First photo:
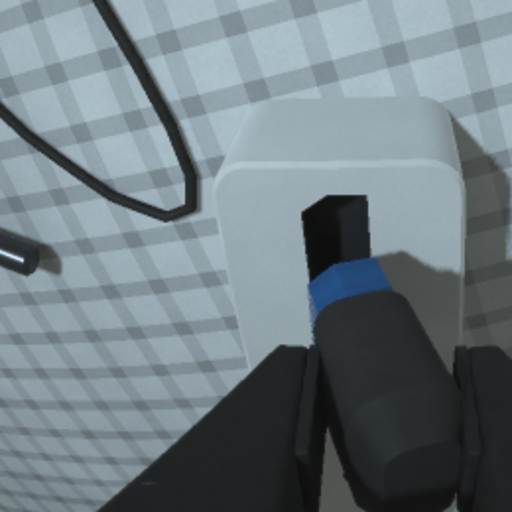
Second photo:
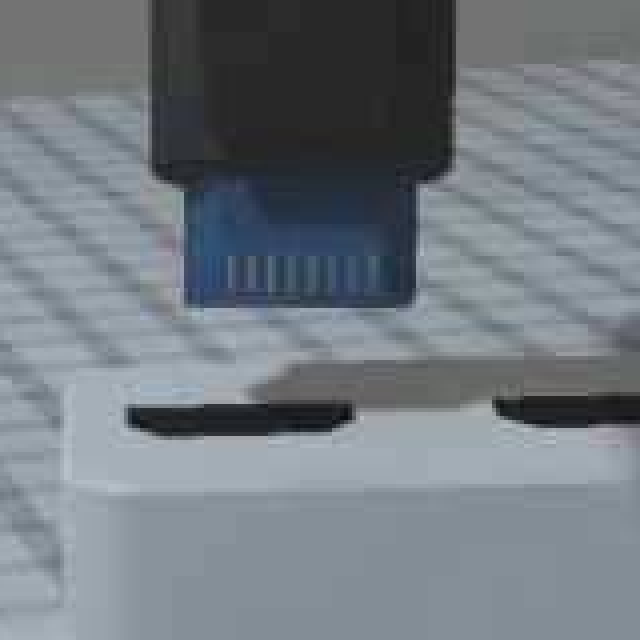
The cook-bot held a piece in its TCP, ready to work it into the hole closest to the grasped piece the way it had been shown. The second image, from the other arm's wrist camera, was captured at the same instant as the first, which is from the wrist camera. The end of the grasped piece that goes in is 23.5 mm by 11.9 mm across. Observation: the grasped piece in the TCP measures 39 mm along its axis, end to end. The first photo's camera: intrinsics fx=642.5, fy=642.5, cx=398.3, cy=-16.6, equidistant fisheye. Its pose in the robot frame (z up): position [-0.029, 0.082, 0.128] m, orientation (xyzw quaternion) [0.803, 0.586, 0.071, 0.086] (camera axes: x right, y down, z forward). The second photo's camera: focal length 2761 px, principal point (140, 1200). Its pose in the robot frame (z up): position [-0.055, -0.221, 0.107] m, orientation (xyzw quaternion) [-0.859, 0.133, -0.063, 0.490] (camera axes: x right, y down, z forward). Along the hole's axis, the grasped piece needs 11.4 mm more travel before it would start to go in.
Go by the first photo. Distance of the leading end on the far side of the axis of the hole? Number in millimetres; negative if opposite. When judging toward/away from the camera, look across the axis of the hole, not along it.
5.8
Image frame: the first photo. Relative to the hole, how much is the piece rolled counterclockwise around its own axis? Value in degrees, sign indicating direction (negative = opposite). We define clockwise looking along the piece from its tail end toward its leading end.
-2.2
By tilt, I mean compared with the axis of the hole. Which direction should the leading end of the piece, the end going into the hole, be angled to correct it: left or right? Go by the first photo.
right
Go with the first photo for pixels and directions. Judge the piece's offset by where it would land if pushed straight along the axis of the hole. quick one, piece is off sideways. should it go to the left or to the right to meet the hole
to the left
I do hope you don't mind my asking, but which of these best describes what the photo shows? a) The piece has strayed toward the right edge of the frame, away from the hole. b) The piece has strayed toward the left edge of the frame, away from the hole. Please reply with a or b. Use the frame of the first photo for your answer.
a
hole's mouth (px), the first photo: (337, 248)
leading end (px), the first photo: (343, 312)
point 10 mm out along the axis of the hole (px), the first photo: (333, 282)
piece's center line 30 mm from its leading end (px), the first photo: (399, 440)
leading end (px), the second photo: (299, 302)
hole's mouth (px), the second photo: (240, 419)
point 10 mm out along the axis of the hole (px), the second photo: (240, 321)
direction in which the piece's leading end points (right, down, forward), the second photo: [0.00, 0.98, 0.22]
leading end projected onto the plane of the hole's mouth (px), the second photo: (298, 414)
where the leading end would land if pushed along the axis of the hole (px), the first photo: (346, 273)
